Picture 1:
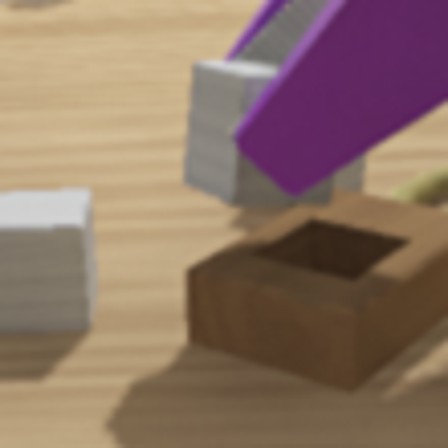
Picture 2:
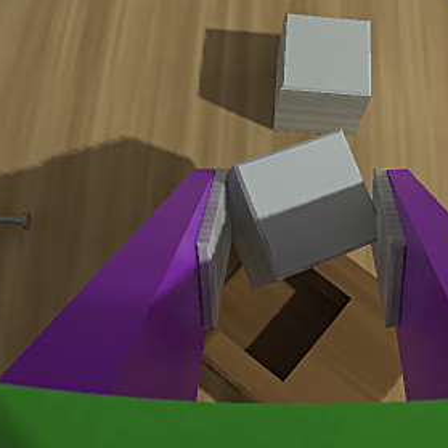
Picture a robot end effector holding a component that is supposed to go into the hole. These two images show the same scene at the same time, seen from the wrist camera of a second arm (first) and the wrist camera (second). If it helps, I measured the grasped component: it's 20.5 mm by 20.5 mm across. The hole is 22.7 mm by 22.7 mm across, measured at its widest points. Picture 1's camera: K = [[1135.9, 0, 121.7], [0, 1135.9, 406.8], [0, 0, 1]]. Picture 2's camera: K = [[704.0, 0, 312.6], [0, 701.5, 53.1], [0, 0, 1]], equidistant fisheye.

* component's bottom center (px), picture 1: (254, 195)
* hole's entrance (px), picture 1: (331, 247)
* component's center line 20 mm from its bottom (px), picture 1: (267, 85)
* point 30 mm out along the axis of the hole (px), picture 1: (336, 89)
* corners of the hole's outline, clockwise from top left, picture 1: (248, 255), (312, 217), (414, 239), (353, 281)
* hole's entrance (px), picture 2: (274, 305)
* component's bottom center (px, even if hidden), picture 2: (280, 223)
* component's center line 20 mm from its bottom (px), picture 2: (307, 204)
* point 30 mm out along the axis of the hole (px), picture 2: (288, 273)
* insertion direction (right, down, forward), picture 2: [-0.12, 0.51, 0.85]
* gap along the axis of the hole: 1.10 cm
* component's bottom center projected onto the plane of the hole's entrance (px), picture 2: (276, 238)
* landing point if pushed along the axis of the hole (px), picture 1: (254, 250)
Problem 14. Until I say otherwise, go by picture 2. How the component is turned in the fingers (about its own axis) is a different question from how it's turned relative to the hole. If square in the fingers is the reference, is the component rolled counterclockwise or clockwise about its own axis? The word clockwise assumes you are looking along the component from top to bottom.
counterclockwise
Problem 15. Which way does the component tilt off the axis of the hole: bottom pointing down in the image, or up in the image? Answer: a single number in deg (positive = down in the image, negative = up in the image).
-7
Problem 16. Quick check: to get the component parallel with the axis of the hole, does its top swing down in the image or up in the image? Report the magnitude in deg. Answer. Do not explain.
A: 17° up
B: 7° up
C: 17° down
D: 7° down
B
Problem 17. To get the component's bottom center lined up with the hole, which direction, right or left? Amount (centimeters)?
0.00 cm
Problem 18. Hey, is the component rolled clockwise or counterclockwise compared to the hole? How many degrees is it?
clockwise, 27°
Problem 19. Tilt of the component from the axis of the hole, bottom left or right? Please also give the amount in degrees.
left, 9°
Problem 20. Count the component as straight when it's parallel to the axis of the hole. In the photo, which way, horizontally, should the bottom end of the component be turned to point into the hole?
Right
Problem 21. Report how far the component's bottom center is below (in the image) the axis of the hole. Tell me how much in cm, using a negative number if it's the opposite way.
-1.46
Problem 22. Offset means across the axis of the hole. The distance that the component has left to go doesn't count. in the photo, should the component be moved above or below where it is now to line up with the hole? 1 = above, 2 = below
2
